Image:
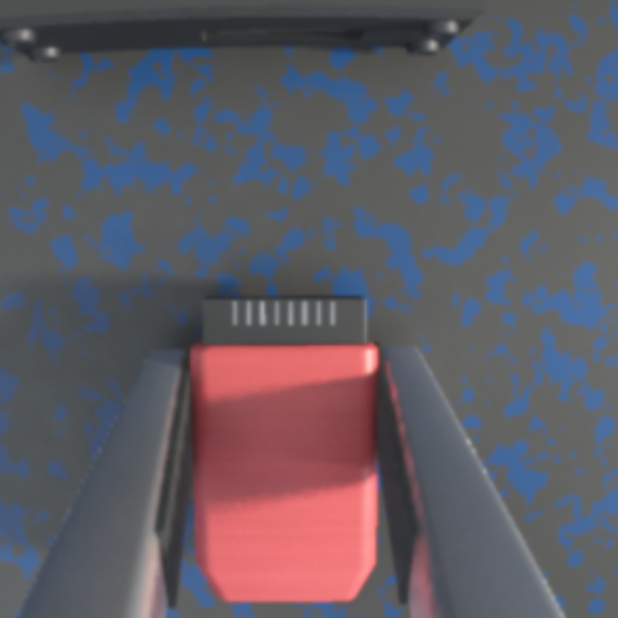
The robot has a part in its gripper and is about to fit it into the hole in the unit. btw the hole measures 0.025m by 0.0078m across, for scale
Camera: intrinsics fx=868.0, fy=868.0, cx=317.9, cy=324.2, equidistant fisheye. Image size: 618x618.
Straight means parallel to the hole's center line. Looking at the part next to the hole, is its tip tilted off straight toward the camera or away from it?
Its tip is tilted off away from the camera.
